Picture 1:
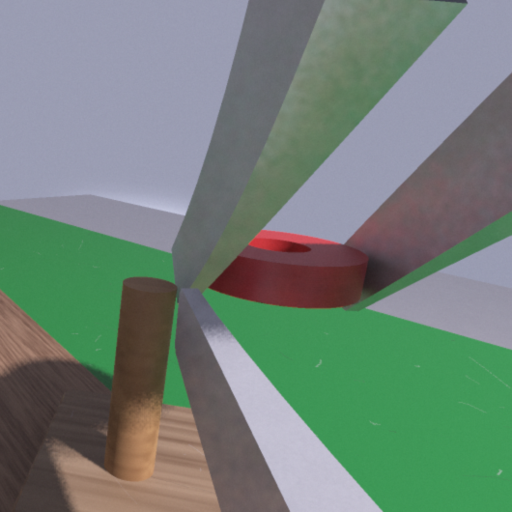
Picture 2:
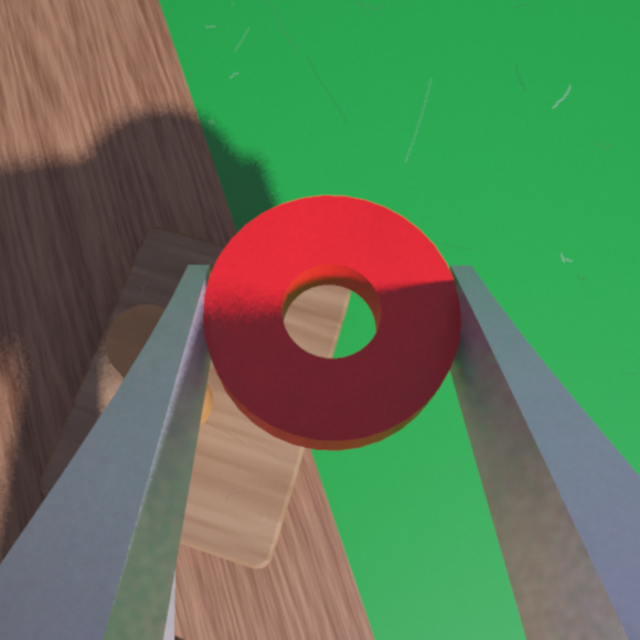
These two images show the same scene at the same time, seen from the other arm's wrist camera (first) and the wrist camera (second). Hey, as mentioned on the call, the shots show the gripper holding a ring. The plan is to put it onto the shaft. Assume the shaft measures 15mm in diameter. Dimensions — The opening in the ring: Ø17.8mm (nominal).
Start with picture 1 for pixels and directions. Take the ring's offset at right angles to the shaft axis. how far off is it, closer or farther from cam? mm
farther, 15.0 mm
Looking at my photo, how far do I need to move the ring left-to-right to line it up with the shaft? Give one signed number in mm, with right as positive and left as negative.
-32.7 mm
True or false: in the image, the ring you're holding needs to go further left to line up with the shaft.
True
